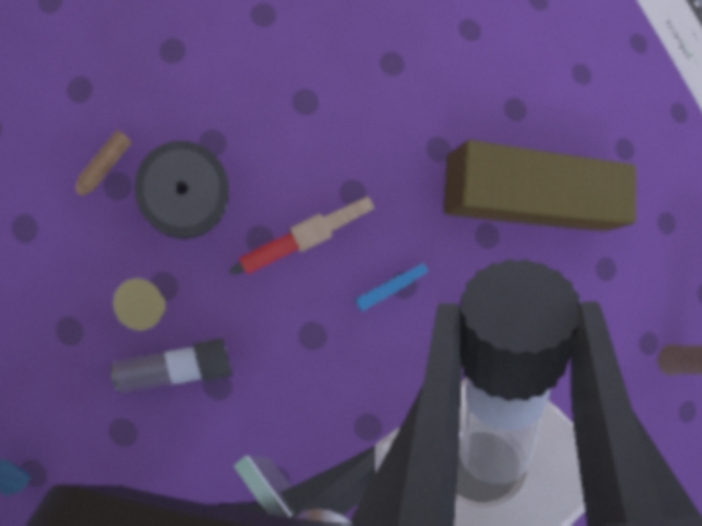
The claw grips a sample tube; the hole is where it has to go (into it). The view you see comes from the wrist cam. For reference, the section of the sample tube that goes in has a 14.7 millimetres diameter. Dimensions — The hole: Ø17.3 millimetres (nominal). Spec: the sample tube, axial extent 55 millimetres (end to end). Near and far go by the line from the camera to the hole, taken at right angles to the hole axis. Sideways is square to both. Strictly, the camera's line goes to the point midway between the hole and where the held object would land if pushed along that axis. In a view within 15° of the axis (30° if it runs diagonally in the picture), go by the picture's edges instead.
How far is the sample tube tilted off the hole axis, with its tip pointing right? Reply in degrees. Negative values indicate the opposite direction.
+8
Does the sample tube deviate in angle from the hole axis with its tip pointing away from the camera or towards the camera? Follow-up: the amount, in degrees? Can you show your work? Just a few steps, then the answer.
If it were straight, the sample tube would be seen about 18° from end-on
It's seen about 25° from end-on
Its rear end leans 25 - 18 = 7° away from the camera, so its tip points towards the camera
Answer: towards, 7 degrees
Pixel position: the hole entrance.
(482, 465)
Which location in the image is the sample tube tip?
(495, 455)
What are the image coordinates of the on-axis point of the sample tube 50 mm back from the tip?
(518, 322)
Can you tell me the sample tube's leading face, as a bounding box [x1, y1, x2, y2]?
[464, 429, 526, 482]
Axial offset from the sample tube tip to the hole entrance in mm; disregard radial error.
7.8 mm
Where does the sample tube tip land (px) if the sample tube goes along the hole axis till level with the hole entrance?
(490, 464)
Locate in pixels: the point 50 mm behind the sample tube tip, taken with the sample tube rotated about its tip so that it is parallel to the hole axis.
(545, 364)
